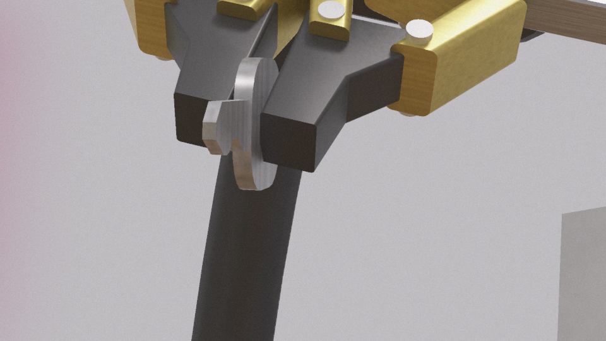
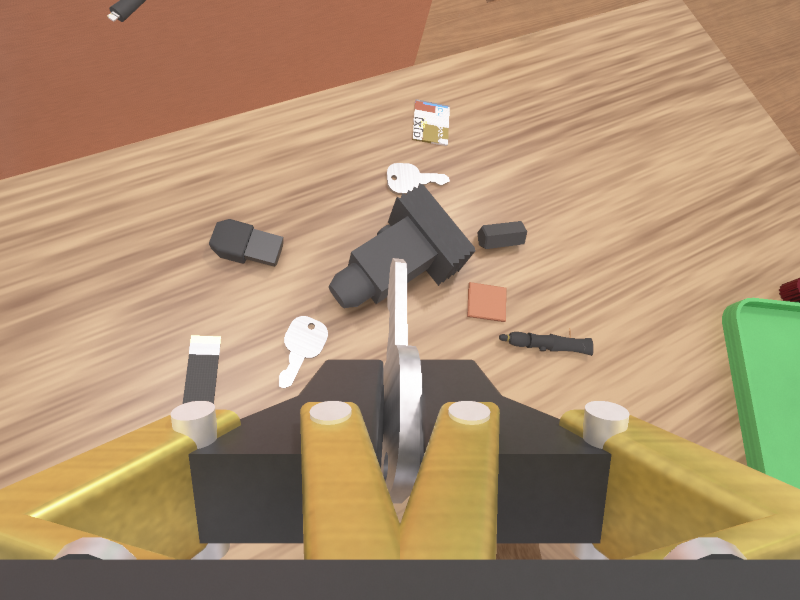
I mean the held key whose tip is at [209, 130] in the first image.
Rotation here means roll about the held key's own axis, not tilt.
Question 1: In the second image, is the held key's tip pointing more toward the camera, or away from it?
Away
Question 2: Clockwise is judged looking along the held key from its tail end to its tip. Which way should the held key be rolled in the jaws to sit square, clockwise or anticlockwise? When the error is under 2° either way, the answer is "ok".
Anticlockwise
